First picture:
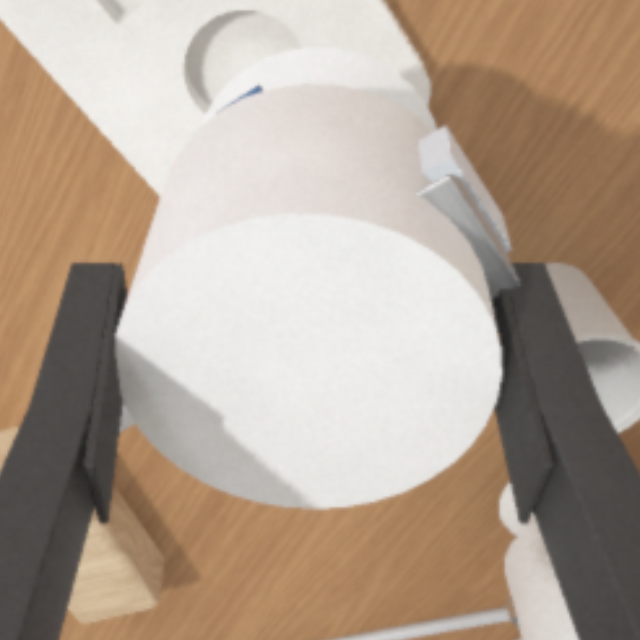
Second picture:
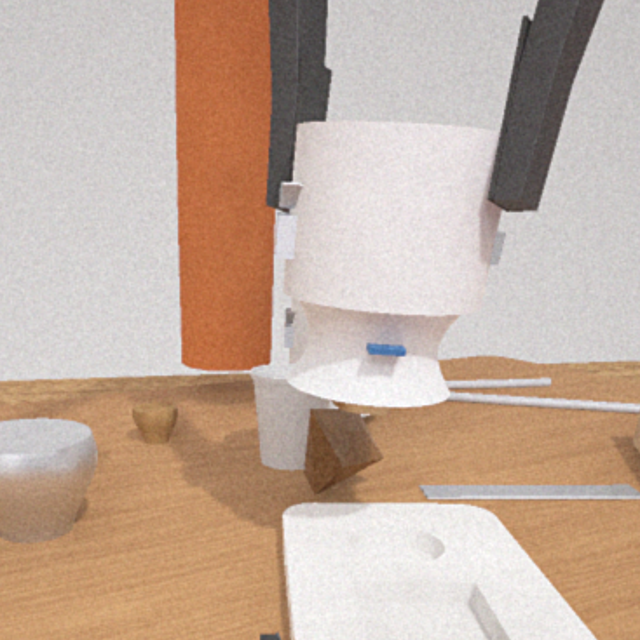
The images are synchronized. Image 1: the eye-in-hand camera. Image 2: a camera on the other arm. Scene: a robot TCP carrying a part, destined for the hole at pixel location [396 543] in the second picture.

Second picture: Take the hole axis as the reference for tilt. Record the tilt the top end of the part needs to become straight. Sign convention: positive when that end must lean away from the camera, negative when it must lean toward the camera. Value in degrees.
2°

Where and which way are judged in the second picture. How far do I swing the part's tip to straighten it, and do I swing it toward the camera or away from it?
2°, toward the camera

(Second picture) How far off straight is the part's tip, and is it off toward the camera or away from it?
2°, away from the camera

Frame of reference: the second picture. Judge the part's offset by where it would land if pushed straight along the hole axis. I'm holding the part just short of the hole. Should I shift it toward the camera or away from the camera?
I should shift it toward the camera.

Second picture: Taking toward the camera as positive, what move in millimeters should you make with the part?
6.7 mm

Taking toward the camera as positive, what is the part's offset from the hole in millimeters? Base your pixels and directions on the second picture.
-6.7 mm

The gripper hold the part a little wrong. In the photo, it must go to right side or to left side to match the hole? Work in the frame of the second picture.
Right side

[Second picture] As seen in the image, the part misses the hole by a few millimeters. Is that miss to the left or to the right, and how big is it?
To the left, 14.8 mm

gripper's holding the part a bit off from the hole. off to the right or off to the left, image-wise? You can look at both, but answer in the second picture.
to the left

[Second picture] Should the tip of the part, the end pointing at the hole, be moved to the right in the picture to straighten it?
Yes
